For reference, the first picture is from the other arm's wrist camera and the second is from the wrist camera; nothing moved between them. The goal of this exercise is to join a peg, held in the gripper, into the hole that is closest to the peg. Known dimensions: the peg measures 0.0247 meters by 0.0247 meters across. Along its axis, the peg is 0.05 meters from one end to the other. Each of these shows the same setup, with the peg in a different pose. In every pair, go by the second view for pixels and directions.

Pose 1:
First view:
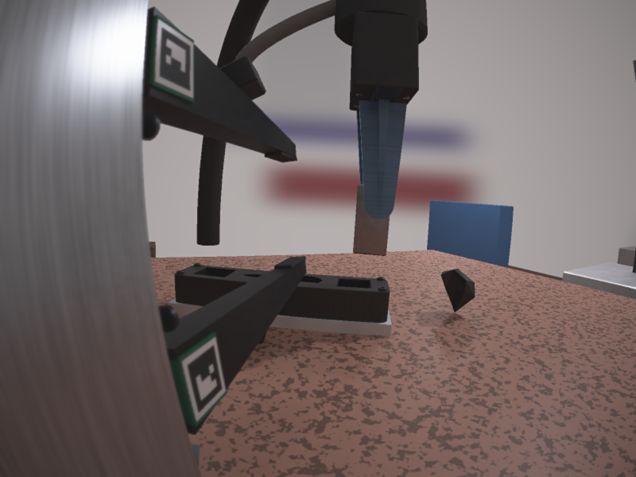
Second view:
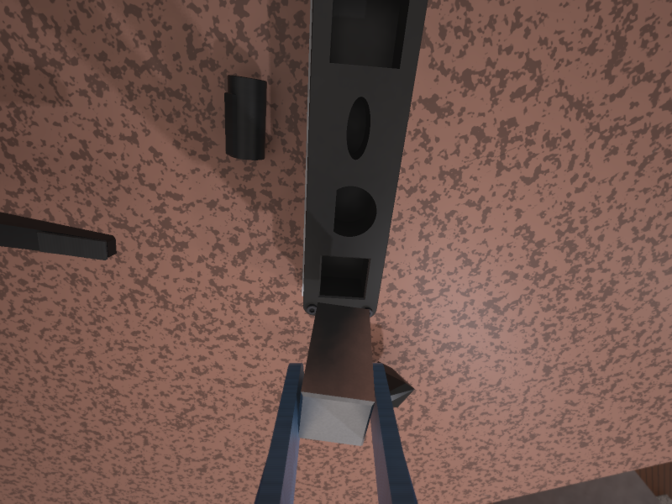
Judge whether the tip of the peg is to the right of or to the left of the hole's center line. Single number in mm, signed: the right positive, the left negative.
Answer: -2.5
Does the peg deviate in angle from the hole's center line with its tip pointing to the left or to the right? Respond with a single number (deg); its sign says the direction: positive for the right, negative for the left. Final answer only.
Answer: 3
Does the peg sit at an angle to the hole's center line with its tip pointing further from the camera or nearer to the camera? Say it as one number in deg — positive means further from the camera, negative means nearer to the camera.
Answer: -1

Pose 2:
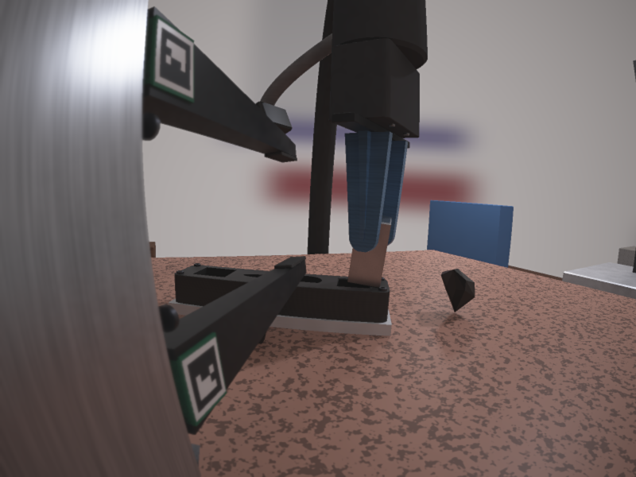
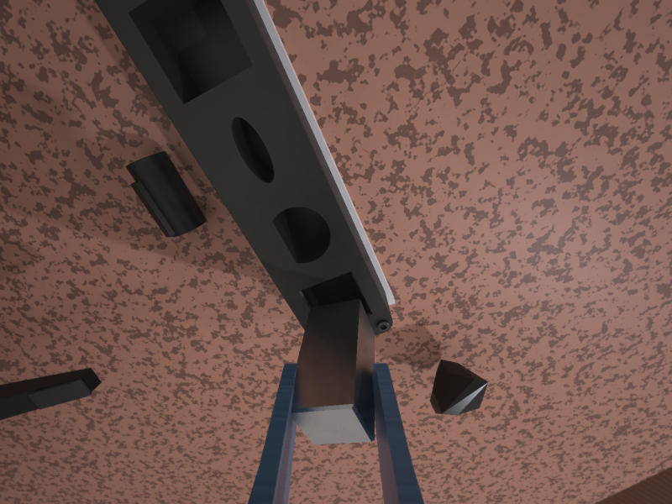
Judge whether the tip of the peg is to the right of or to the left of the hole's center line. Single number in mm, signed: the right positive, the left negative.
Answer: 3.2
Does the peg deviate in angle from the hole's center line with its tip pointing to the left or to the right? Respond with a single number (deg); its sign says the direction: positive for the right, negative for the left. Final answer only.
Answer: 6
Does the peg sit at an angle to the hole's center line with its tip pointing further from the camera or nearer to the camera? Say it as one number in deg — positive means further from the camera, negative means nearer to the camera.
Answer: -8
